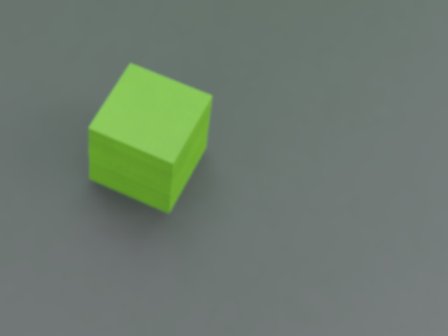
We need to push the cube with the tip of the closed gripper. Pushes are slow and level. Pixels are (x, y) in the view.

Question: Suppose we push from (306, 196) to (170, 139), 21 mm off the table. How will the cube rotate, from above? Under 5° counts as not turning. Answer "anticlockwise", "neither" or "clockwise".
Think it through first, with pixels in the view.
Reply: In the view, it goes mostly left.
The center of mass is at (149, 138). Projected to the push's height, it's at (149, 131).
The push's line passes through the center of mass.
Pushing left, through the center of mass, slides it with almost no turn.
Answer: neither
